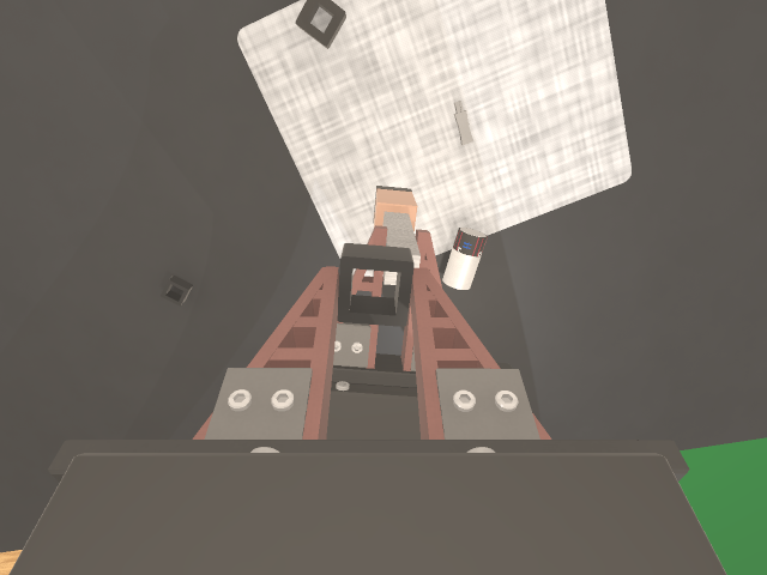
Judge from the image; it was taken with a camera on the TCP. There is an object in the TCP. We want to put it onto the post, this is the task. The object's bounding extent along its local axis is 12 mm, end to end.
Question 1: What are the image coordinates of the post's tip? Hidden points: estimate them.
(402, 270)

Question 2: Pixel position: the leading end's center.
(374, 276)

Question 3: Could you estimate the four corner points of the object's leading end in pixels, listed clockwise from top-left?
(343, 242), (411, 247), (404, 308), (340, 303)

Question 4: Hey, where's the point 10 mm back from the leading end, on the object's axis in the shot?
(374, 290)

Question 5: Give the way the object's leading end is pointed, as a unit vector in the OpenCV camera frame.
[-0.02, -0.40, 0.92]

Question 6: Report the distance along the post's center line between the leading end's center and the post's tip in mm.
19 mm

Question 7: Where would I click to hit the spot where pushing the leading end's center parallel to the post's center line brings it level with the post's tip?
(375, 254)

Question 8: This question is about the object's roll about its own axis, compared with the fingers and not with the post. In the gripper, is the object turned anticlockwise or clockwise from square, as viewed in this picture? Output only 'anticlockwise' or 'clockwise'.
clockwise

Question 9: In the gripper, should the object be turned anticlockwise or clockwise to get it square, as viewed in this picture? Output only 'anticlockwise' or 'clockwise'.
anticlockwise

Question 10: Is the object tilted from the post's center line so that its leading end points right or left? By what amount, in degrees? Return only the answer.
0°

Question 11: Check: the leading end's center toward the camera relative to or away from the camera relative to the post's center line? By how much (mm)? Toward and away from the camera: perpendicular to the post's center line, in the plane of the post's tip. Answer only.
6 mm toward

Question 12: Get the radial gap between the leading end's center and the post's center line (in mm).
11

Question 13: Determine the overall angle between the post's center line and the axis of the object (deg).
0
